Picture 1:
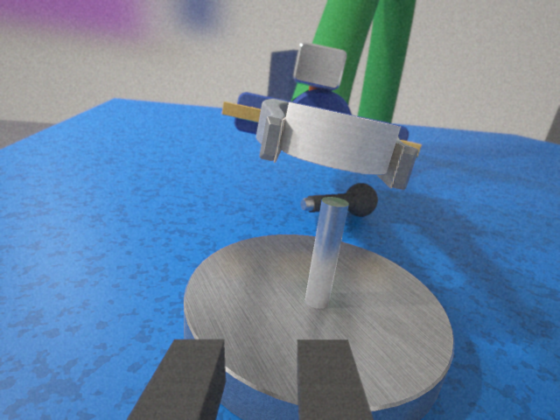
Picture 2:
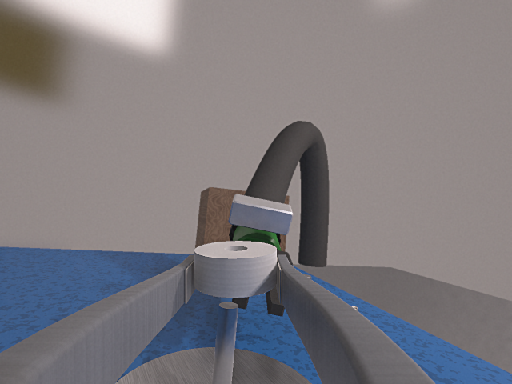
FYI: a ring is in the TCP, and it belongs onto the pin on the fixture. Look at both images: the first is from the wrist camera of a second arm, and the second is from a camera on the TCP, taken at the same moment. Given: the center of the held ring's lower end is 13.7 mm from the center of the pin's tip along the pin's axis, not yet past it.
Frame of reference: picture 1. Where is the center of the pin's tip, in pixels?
(335, 201)

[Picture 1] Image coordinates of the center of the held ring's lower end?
(332, 159)

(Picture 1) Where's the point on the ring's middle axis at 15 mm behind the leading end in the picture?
(342, 118)

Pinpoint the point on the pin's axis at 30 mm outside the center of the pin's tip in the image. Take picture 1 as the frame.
(350, 117)

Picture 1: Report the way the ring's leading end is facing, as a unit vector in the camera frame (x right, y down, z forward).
[-0.20, 0.93, 0.31]

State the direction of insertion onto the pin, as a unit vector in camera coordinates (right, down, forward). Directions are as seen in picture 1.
[-0.11, 0.92, 0.39]

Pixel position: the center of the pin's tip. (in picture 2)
(228, 305)

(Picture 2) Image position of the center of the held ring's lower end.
(236, 282)

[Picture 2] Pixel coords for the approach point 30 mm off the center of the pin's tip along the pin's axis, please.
(234, 245)

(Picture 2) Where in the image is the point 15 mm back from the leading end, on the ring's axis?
(236, 251)

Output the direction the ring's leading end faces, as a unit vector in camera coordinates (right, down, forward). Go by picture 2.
[0.00, 1.00, 0.00]

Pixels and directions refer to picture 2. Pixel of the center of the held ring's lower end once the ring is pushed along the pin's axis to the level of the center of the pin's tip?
(233, 310)

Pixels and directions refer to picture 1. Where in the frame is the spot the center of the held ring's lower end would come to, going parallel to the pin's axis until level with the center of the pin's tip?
(326, 194)

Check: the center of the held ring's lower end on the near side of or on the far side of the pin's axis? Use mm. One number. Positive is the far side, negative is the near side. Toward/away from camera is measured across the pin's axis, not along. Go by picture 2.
-7.3

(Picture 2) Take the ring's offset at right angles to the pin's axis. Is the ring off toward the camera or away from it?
toward

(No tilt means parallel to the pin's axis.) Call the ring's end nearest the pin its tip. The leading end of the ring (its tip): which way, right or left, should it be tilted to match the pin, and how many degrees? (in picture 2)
Left, 5.2°

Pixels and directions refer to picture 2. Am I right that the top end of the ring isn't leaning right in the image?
Yes

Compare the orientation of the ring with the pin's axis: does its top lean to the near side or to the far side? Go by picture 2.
Near side
